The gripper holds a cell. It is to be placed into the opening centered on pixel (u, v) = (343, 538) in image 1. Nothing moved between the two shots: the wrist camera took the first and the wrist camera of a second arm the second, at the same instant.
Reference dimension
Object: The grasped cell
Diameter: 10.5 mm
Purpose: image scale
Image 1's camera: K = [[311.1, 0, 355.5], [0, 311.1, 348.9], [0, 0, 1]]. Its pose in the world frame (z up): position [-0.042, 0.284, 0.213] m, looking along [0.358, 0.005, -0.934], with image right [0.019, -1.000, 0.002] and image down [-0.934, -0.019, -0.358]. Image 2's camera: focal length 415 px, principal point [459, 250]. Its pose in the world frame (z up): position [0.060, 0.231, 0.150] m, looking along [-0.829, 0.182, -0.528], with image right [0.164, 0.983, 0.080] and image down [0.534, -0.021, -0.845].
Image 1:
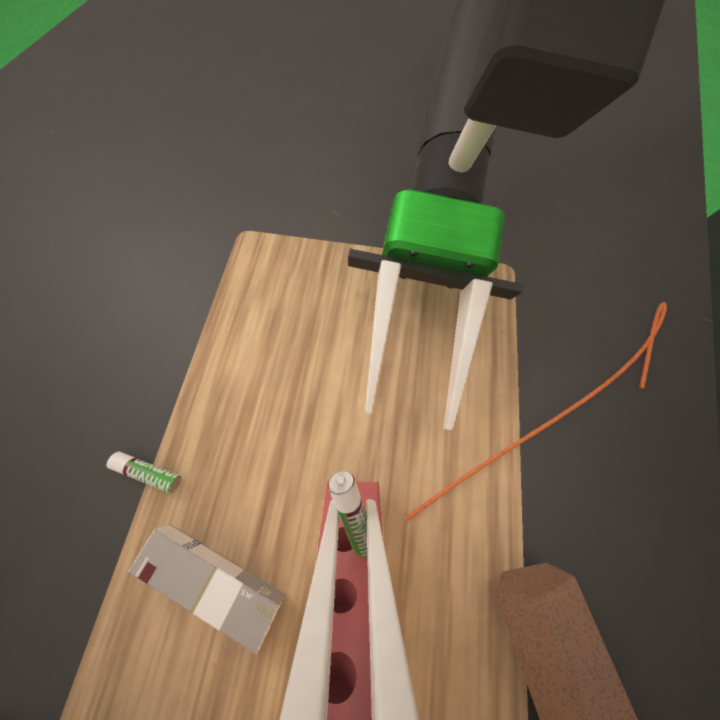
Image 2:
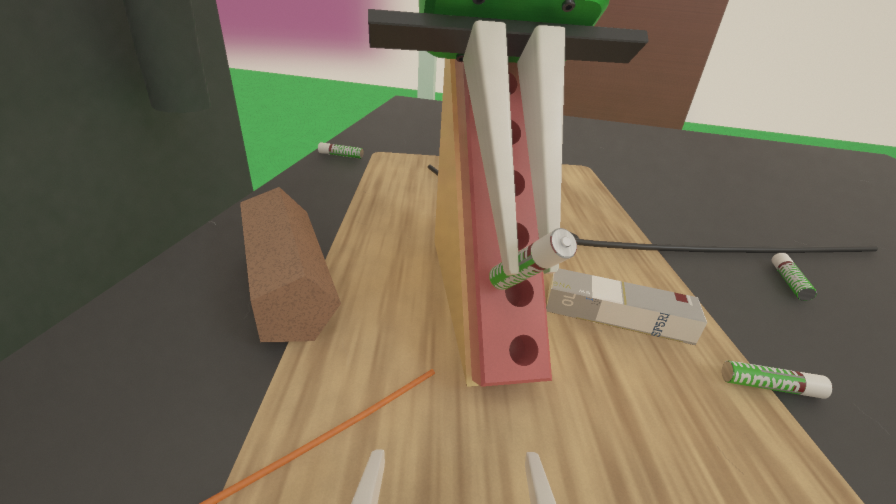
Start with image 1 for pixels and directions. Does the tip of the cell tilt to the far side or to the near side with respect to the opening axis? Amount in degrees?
Far side, 8.8°
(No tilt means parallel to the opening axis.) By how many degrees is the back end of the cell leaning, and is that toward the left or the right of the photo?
13.2°, toward the left.
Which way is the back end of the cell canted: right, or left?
It's canted left.
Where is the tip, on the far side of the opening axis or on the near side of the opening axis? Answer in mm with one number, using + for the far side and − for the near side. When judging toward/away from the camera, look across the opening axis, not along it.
-6.0
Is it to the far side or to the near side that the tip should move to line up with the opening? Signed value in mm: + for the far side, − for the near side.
6.0
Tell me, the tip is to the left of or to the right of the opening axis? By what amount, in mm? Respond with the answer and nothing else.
Right, 9.4 mm
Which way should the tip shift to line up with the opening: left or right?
Left
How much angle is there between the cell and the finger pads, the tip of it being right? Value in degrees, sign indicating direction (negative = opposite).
13.2
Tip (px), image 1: [364, 544]
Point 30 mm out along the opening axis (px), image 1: [344, 489]
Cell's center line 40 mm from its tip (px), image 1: [343, 488]
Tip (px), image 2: [500, 277]
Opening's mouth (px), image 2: [519, 292]
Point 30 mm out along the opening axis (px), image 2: [546, 286]
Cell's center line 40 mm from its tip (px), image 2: [557, 246]
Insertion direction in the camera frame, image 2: [-0.18, 0.17, 0.97]
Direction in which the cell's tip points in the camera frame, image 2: [-0.39, 0.31, 0.87]
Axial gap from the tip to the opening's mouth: 4.3 mm
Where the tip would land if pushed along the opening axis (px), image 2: [497, 278]
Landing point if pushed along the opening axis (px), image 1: [363, 551]
